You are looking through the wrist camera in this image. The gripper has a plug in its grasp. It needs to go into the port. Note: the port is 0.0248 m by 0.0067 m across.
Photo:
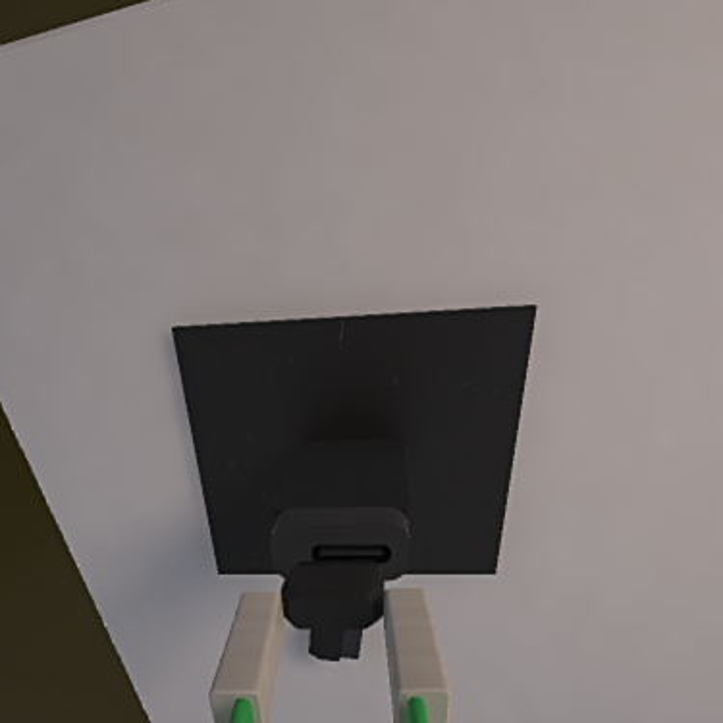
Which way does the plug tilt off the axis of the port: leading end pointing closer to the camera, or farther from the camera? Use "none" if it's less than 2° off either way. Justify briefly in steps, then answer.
If it were straight, the plug would be seen about 32° from end-on
It's seen about 23° from end-on
Its rear end leans 32 - 23 = 9° closer to the camera, so its leading end points farther from the camera
Answer: farther
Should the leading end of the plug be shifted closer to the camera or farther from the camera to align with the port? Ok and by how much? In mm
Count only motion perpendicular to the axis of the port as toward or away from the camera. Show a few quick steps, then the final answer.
Leading end at [336, 570], port at [350, 554]
Gap along the axis ≈ 10.3 mm
Pushed straight in, it lands at [338, 552]
Its miss has a component of 0.6 px closer to the camera
Scale that way ≈ 2.8 px/mm
Offset = 0.6 / 2.8 = 0.2 mm
Answer: farther, 0.2 mm
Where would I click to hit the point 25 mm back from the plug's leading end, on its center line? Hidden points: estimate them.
[331, 609]
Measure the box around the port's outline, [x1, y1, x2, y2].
[310, 544, 391, 563]
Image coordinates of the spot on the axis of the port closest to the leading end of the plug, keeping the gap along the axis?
[349, 572]
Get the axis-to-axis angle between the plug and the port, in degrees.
9°
